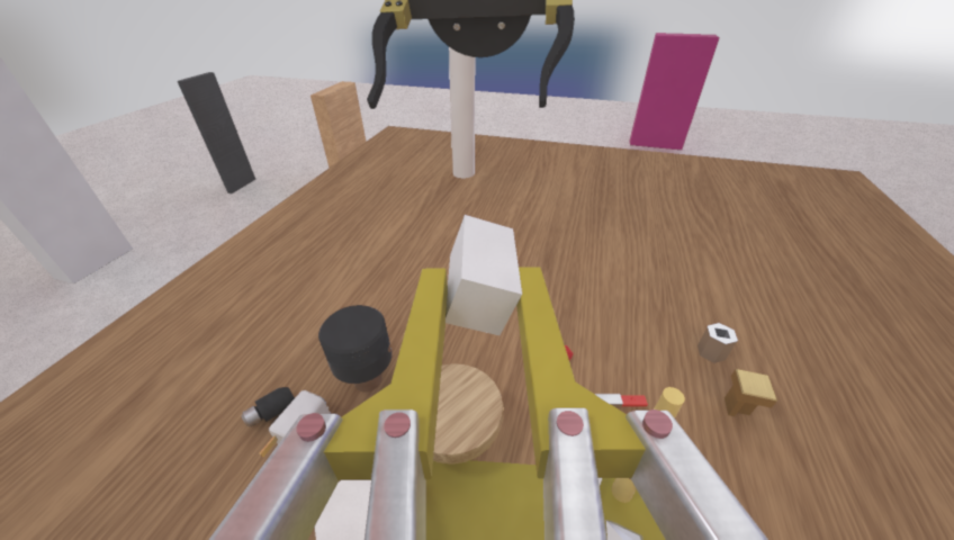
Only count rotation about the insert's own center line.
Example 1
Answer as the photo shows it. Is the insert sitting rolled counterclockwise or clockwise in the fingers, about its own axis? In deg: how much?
clockwise, 20°
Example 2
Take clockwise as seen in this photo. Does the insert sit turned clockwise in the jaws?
yes
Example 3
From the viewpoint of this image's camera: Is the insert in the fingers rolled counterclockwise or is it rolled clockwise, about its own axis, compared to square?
clockwise
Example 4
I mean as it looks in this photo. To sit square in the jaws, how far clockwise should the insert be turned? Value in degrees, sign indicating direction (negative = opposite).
-20
